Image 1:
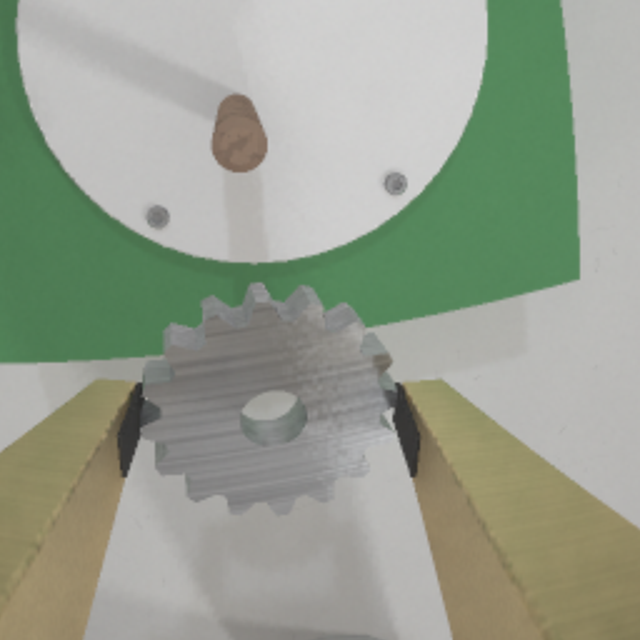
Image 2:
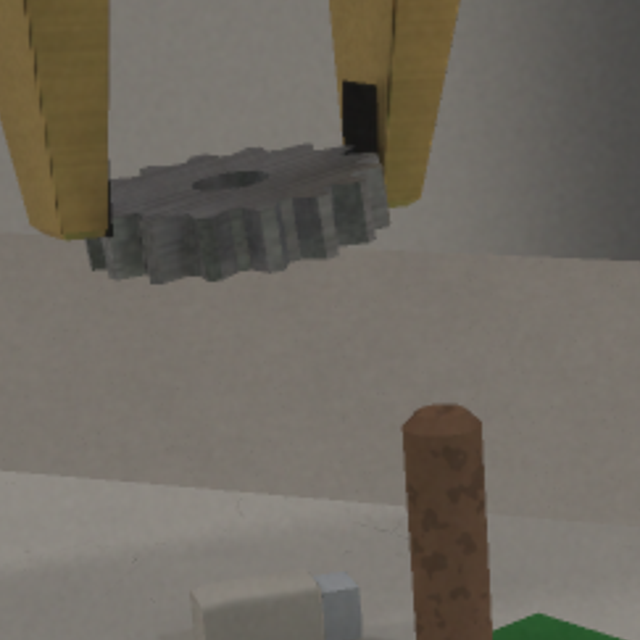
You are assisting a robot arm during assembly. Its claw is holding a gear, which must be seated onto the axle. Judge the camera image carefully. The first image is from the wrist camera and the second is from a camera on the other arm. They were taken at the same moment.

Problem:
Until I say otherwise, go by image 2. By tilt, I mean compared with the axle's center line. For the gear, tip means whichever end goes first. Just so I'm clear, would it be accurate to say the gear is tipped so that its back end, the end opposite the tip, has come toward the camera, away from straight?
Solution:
Yes
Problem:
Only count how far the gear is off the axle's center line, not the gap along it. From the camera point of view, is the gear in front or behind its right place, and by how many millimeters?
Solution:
Behind, 32.1 mm
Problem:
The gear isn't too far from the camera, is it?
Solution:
Yes, it is.
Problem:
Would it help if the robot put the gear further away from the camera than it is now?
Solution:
No
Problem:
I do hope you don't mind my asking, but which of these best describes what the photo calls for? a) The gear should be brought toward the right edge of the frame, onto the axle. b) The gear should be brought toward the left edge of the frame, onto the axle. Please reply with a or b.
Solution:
a
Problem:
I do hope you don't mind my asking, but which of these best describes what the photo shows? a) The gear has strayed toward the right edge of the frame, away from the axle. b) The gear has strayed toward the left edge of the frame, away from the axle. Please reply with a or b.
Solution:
b
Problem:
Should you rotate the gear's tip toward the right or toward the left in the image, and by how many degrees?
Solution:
Toward the left, 4°
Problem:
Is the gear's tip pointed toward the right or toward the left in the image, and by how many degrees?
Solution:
Toward the right, 4°
